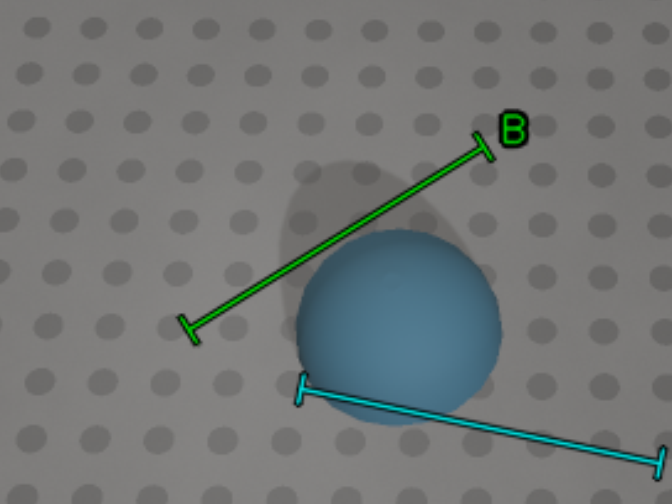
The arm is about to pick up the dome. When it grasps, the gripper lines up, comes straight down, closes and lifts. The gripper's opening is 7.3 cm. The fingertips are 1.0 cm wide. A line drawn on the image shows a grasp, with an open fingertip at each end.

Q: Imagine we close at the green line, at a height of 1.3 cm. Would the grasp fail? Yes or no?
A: Yes
